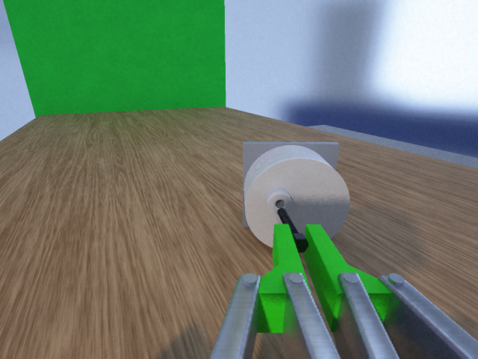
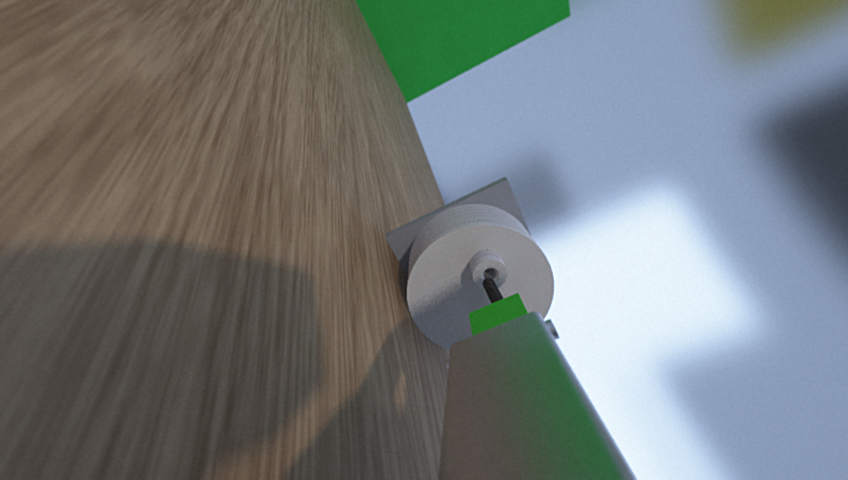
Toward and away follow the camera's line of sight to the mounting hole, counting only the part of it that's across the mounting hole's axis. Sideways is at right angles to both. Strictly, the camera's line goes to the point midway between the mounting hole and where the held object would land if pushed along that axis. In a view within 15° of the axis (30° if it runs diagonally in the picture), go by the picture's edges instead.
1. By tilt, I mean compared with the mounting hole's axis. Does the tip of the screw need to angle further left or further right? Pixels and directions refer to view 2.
Further right
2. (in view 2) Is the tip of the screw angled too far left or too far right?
Too far left
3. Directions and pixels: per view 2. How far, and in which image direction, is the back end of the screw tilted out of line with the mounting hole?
4° to the right
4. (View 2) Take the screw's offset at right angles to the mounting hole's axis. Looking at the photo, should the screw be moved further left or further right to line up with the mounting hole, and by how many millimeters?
Further right, 1.9 mm
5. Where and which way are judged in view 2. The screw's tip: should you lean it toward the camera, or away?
away
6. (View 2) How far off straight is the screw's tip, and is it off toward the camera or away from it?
4°, toward the camera
